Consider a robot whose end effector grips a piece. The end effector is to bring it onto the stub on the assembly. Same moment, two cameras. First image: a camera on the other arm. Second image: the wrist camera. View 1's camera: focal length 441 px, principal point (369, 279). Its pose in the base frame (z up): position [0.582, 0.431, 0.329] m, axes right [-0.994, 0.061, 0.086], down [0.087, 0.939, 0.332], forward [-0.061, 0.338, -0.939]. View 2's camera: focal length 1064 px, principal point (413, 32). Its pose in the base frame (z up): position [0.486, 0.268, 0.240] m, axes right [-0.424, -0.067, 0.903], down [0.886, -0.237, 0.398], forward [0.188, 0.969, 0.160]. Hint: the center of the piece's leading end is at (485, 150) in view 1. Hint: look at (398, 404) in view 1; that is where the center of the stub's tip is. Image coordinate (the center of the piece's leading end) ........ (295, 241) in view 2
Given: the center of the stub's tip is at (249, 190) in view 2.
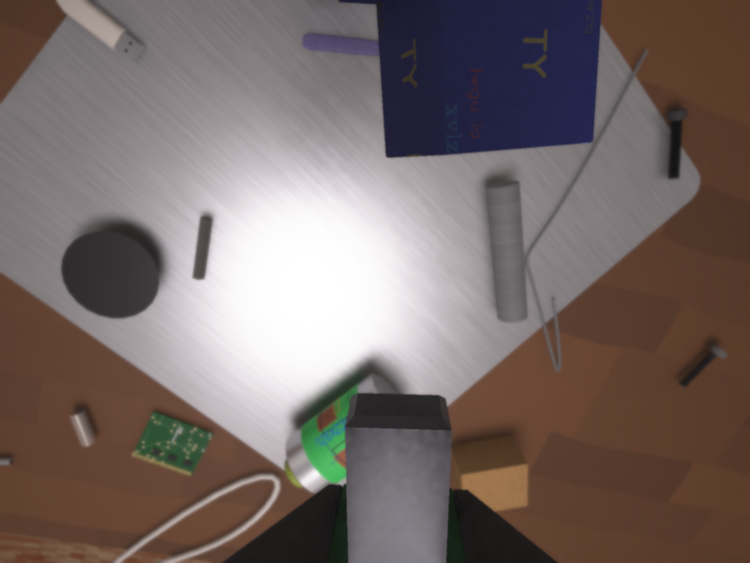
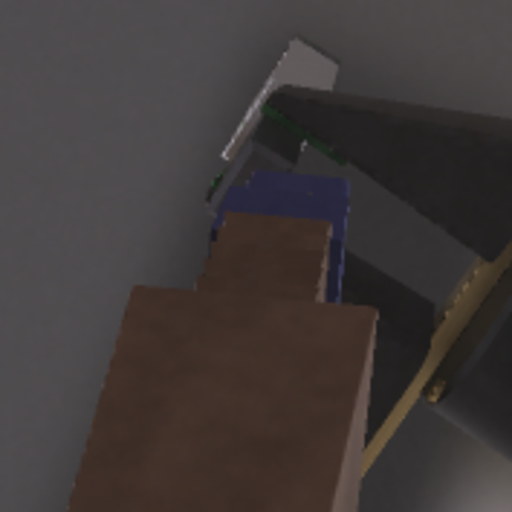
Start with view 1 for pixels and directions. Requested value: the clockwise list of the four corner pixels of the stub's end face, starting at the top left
(358, 392), (438, 394), (442, 417), (354, 414)
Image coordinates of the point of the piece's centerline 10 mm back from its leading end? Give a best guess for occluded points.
(485, 74)
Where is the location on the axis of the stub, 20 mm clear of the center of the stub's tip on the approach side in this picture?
(398, 304)
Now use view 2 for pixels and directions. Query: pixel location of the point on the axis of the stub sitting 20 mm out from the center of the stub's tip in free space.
(235, 221)
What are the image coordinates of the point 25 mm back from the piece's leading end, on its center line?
(277, 311)
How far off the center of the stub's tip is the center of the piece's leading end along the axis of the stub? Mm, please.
46 mm
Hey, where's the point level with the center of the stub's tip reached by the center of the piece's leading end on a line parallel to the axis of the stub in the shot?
(314, 166)
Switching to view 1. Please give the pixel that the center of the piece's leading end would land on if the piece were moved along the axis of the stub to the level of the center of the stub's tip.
(469, 433)
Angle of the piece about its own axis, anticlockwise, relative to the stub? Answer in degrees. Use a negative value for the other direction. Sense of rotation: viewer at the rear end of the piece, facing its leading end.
28
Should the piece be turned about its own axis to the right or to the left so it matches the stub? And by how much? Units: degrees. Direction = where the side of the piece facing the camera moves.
28° left
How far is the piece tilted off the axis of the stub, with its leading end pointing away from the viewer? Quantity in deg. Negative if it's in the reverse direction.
2
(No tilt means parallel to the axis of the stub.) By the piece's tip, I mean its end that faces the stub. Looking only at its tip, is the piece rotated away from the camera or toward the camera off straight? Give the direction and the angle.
Away from the camera, 2°
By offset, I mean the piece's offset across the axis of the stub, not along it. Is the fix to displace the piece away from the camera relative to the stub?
Yes
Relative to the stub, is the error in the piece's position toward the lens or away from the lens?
Toward the lens
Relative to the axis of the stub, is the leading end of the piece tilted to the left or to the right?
right
